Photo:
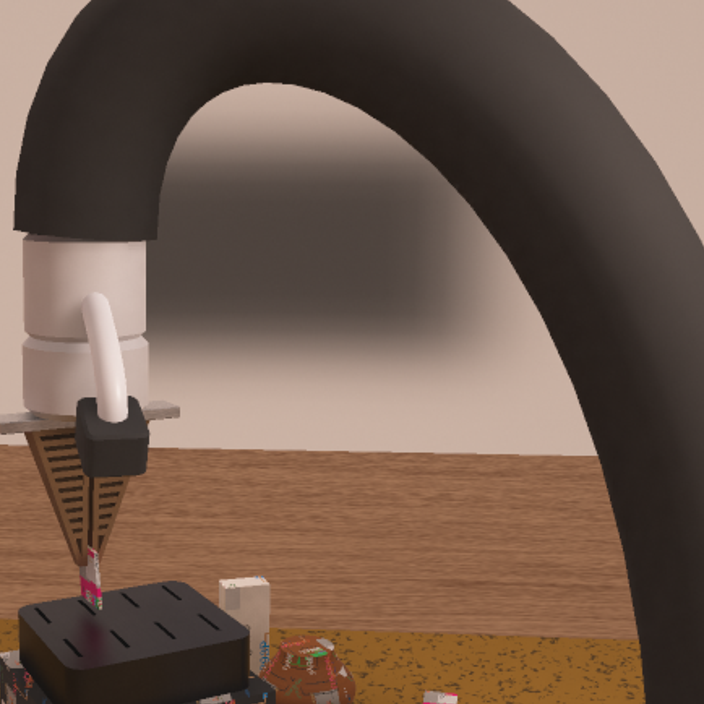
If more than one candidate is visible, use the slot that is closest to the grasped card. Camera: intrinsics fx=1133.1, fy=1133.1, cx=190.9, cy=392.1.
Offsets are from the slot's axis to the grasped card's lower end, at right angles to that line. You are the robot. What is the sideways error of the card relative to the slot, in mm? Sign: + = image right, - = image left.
+3 mm
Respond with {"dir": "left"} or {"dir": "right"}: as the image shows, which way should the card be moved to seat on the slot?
{"dir": "left"}
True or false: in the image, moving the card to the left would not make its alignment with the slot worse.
True
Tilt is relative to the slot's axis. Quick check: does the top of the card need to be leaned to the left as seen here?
No.
